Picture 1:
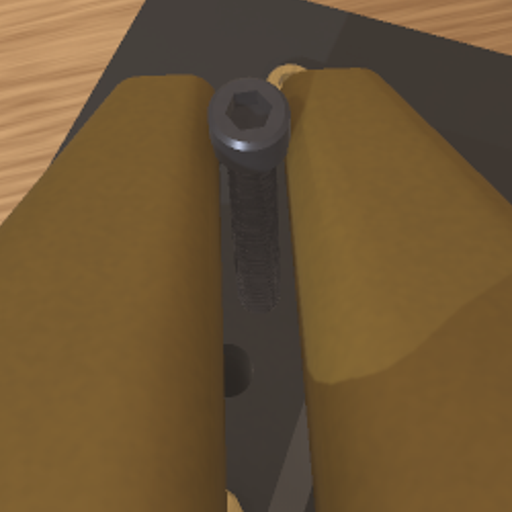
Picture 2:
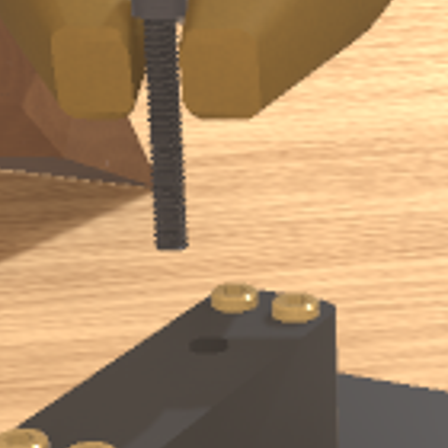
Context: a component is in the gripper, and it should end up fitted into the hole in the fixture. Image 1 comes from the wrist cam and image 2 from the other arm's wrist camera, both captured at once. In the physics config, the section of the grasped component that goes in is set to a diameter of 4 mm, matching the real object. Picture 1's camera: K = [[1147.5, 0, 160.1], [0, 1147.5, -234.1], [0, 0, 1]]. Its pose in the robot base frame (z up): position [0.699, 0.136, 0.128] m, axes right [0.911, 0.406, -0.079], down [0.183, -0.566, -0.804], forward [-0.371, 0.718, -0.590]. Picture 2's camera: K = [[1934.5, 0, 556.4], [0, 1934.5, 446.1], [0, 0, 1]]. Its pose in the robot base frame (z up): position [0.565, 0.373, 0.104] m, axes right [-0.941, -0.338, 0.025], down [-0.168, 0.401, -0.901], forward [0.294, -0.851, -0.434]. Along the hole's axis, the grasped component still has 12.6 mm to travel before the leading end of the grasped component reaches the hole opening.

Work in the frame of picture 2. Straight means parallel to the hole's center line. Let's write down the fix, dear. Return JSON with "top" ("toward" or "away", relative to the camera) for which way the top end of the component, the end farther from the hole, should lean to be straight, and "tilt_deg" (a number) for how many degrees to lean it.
{"top": "toward", "tilt_deg": 5}
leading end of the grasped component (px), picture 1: [258, 293]
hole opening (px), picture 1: [226, 369]
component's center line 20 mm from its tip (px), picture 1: [252, 181]
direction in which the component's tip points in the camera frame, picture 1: [0.08, 0.75, 0.66]
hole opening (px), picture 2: [208, 345]
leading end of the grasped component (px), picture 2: [171, 247]
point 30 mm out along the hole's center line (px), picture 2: [194, 99]
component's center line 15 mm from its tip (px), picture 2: [165, 119]
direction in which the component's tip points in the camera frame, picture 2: [-0.02, 0.93, 0.36]
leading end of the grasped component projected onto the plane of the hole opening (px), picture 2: [178, 347]
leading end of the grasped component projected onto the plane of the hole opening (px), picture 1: [262, 361]
